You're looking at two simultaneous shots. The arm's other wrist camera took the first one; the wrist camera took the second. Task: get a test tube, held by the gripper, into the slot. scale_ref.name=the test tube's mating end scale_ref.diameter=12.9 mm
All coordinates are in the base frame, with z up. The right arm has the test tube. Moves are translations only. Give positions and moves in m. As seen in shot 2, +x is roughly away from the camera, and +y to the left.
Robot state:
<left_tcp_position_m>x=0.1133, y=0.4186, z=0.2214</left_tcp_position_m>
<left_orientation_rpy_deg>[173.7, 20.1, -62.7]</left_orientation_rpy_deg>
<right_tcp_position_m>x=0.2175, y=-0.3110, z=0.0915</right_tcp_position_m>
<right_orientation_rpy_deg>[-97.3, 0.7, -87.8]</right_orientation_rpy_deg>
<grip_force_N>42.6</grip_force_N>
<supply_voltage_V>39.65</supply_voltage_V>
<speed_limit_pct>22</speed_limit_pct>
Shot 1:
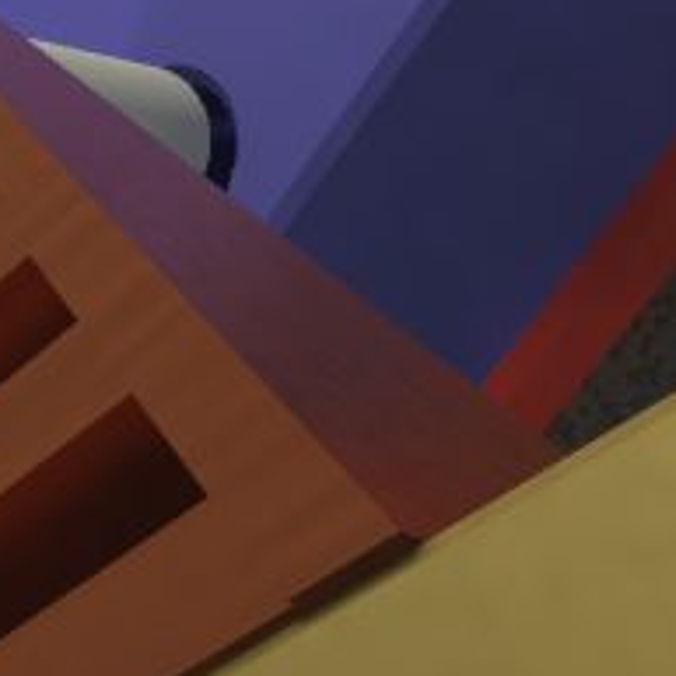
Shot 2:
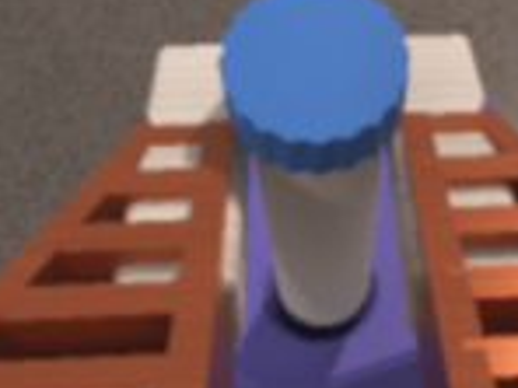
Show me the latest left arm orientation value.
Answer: [173.7, 20.1, -62.7]
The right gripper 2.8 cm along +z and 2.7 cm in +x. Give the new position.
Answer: x=0.2445, y=-0.3110, z=0.1195
